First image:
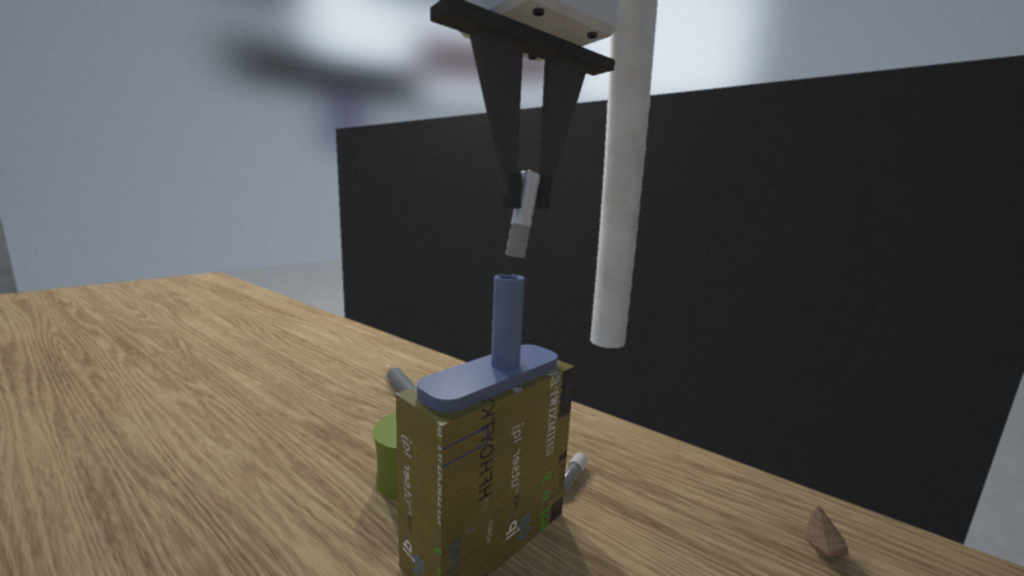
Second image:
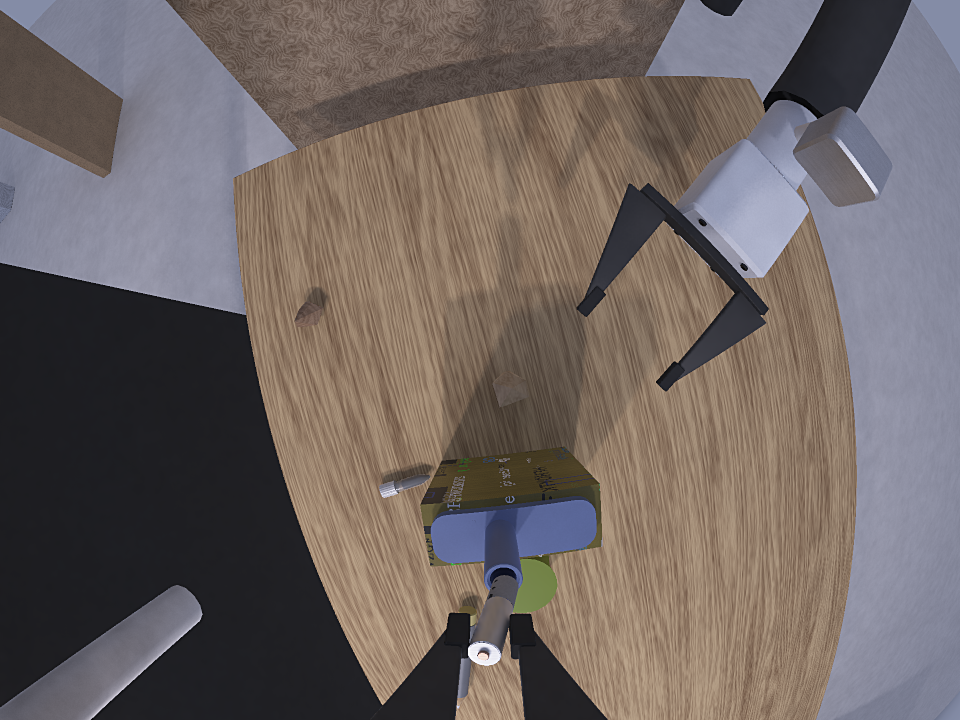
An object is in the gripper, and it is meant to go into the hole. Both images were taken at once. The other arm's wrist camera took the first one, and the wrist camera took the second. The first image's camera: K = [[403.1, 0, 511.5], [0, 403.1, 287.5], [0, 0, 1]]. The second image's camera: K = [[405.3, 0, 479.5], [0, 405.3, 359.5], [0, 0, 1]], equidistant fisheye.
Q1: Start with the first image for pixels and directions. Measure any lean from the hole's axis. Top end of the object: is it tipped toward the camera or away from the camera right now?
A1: away
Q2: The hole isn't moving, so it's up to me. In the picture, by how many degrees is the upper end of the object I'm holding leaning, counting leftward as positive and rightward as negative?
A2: -8°
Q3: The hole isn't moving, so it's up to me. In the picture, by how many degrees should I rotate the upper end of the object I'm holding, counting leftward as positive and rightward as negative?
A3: 8°
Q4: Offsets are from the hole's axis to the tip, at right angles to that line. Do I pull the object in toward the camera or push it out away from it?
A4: Push it out away from the camera, 3.4 mm.
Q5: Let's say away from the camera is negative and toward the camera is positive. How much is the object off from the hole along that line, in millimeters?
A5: +3.4 mm
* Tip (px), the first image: (514, 256)
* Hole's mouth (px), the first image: (509, 277)
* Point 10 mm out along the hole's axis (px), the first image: (510, 258)
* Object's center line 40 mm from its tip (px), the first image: (529, 181)
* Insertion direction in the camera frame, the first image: [-0.05, 0.97, 0.22]
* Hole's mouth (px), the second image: (503, 579)
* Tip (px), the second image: (505, 585)
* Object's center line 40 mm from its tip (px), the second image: (486, 646)
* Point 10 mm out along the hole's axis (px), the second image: (504, 591)
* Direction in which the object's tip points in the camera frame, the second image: [0.20, 0.02, 0.98]
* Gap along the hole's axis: 12.0 mm
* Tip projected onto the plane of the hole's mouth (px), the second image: (504, 571)
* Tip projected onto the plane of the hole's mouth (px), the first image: (513, 278)
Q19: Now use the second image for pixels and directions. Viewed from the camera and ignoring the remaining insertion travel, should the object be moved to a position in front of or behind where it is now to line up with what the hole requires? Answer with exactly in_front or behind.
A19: behind
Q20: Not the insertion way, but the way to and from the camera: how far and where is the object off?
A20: 4.1 mm too close to the camera
